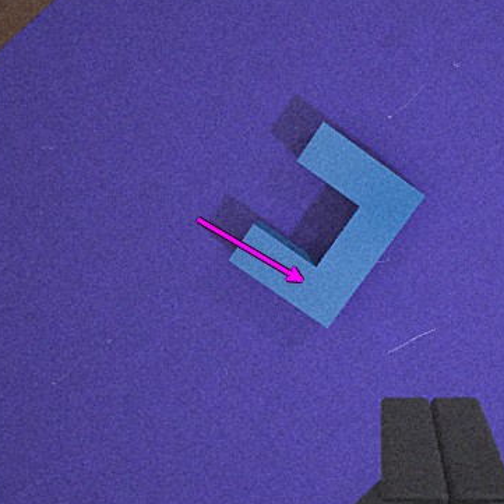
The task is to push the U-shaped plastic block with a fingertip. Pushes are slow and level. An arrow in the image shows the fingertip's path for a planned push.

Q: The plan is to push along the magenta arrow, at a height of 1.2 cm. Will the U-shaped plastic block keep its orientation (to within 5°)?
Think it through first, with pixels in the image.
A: The push goes from [199, 220] to [300, 279].
In the image, it goes mostly right.
The center of mass is at [334, 231].
The push's line passes below the center of mass.
Pushing right, below the center of mass, turns it counterclockwise.
Answer: No.
